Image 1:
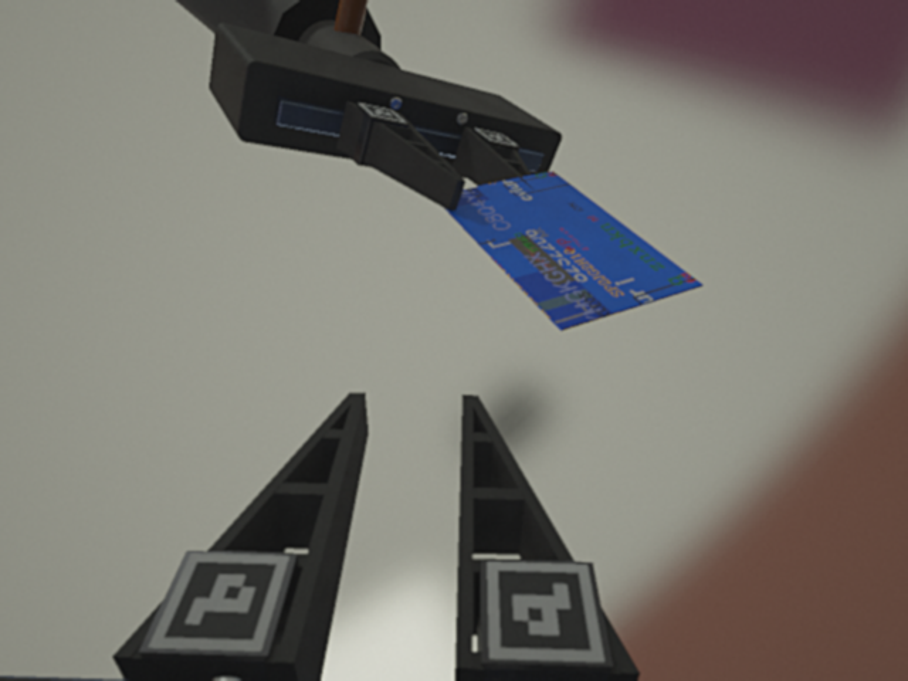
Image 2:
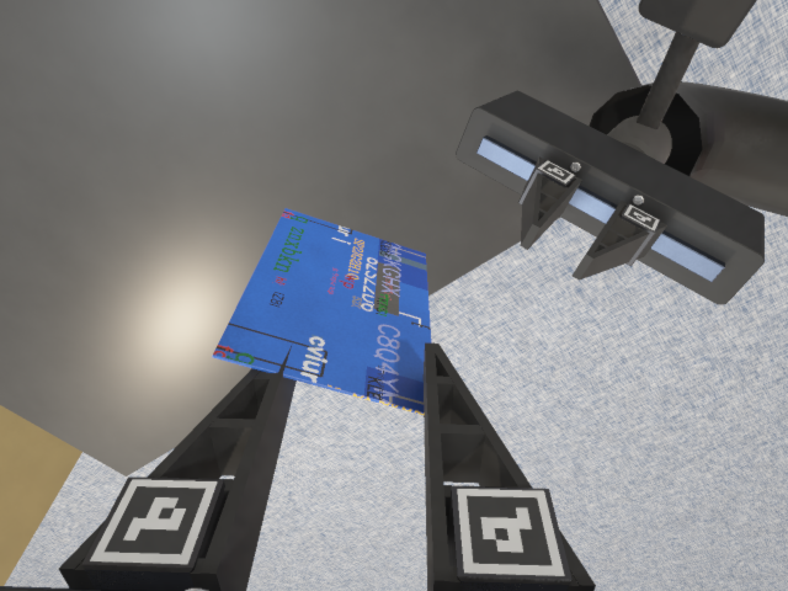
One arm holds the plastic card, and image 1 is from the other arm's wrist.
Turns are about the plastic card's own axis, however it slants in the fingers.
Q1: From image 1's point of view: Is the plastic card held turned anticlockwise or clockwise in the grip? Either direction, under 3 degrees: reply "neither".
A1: anticlockwise
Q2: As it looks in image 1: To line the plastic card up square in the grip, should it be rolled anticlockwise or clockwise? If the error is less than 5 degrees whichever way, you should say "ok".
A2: clockwise
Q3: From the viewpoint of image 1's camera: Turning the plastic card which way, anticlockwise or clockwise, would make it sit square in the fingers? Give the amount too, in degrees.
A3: 19 degrees clockwise
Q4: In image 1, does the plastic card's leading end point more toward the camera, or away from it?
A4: toward
